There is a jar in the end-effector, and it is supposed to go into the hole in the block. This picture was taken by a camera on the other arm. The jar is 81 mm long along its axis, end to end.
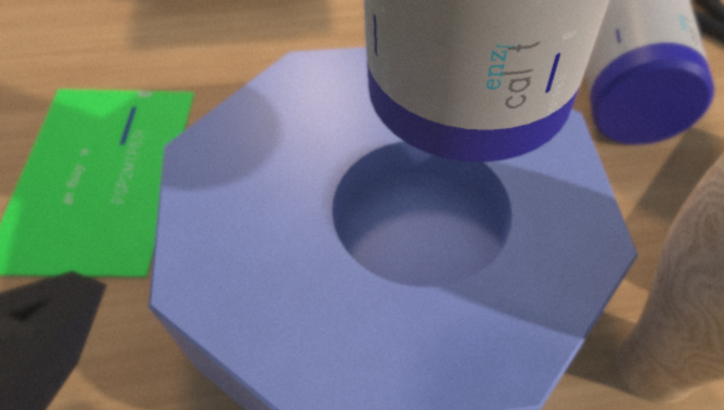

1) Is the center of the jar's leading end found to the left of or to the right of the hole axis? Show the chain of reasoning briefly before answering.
Lower end at (469, 92), hole at (422, 207)
Gap along the axis ≈ 42.0 mm
Pushed straight in, it lands at (449, 210)
Its miss has a component of 26.9 px to the right
Scale that way ≈ 3.69 px/mm
Offset = 26.9 / 3.69 = 7.3 mm
=> right

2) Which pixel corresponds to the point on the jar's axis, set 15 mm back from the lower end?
(478, 29)

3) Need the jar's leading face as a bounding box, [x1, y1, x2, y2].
[378, 34, 560, 161]

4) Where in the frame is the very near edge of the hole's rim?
(410, 285)

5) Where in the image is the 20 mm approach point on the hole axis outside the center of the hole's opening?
(427, 158)

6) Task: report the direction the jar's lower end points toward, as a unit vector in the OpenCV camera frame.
[-0.02, 0.53, 0.85]
